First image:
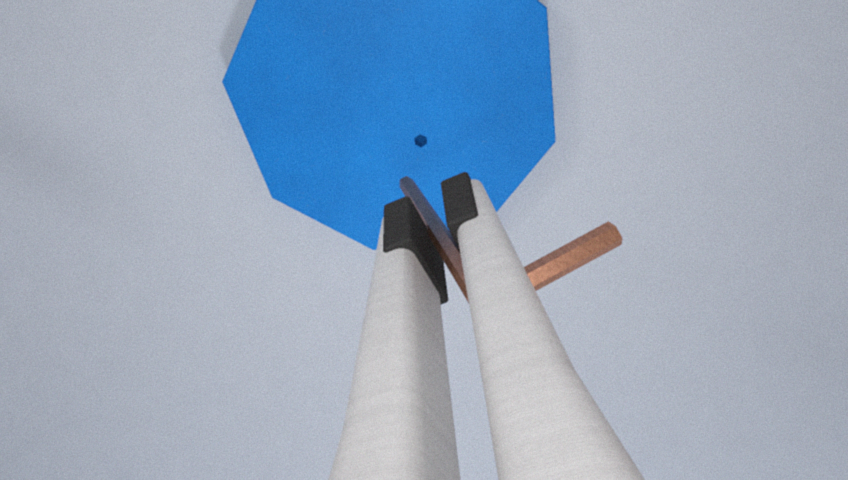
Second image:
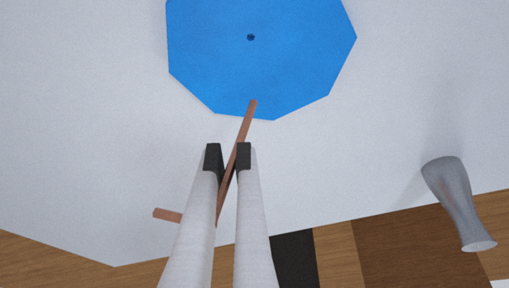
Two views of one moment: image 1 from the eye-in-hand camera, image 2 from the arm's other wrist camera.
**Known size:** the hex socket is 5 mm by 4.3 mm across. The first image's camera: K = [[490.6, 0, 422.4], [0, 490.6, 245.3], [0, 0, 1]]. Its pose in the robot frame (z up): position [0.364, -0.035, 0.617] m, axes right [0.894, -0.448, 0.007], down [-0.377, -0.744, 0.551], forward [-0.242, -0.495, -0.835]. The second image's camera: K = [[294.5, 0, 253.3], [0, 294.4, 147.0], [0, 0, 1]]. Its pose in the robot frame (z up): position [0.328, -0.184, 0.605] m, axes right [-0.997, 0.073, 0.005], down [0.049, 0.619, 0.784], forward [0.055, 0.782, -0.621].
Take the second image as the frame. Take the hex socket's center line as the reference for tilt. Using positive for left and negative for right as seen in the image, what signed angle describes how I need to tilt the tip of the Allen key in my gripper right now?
15°
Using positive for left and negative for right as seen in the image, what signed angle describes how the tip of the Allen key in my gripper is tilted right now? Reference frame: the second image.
-15°
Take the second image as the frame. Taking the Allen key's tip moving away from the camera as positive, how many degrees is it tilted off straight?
-4°
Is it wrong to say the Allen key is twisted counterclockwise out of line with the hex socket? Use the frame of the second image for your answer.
Yes
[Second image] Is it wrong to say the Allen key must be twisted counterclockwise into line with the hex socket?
No
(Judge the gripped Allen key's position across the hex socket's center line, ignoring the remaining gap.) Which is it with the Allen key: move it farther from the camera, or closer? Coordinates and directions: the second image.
Move it closer to the camera, 7.0 mm.
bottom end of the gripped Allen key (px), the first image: (405, 182)
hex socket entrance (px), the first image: (420, 140)
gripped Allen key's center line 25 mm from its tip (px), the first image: (426, 214)
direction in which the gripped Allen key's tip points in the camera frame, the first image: [-0.22, -0.40, 0.89]
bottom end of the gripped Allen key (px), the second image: (253, 101)
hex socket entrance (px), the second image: (250, 37)
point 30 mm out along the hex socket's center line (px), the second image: (250, 70)
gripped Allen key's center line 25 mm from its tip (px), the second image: (239, 141)
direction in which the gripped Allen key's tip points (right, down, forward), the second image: [0.25, -0.80, 0.55]
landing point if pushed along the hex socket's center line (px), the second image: (253, 48)
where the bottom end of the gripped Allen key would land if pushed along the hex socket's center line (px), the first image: (408, 124)
